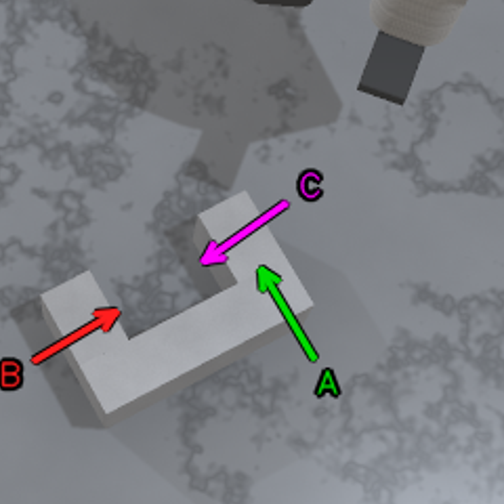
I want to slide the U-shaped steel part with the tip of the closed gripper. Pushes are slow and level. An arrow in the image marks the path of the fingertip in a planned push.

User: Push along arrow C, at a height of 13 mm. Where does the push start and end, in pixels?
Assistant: From (285, 203) to (204, 260)

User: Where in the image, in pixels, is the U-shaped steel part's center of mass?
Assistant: (180, 321)

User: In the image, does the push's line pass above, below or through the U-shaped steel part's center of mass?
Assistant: Above it

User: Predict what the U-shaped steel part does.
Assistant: It slides, and turns counterclockwise by about 15° (seen from above).
